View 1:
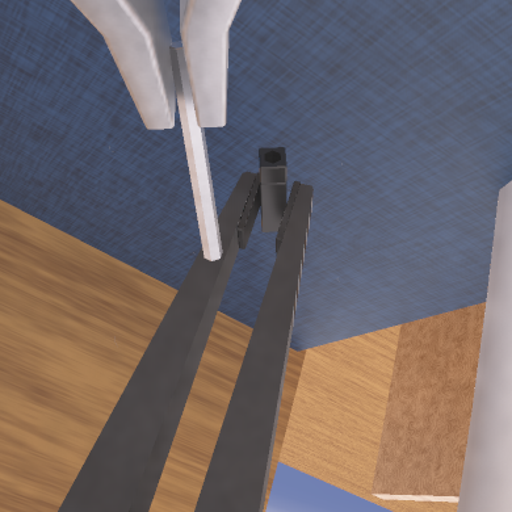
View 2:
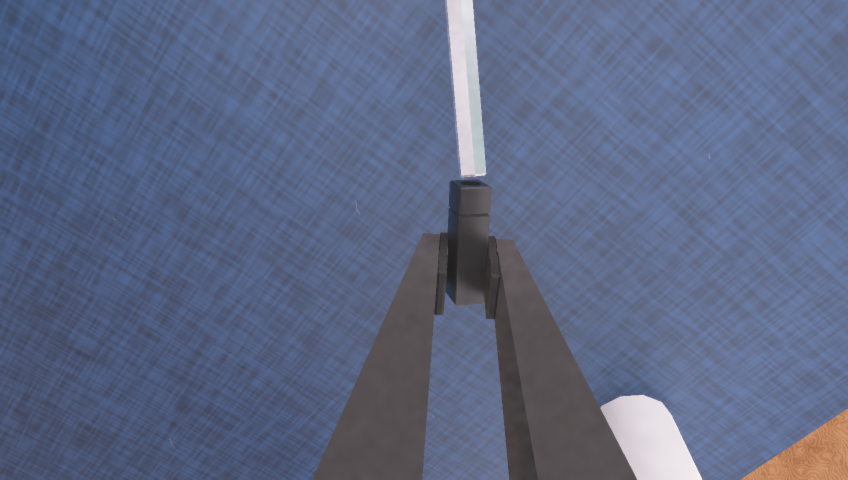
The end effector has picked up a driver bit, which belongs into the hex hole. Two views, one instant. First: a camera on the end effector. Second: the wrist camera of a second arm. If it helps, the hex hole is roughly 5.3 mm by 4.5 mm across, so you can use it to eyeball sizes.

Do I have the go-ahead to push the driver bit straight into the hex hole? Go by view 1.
Not yet. Tilt the driver bit's tail end 3° right and 14° towards the camera, pivoting on its tip. Roll it 11° counterclockwise, as seen from its tail end. Move the driver bit 16.2 mm right and 41.0 mm away from the camera. Then slide it straight in.
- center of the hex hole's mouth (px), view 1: (272, 156)
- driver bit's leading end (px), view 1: (213, 255)
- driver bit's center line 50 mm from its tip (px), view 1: (179, 46)
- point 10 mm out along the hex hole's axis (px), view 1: (272, 130)
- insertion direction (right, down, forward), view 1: [0.02, 0.67, 0.75]
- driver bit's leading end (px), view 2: (472, 176)
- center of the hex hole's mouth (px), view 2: (470, 183)
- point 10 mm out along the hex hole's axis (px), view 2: (472, 139)
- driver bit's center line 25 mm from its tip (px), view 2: (458, 5)
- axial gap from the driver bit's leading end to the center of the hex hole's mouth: 10.5 mm
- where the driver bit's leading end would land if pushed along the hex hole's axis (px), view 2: (469, 242)
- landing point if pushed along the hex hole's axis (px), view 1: (217, 282)
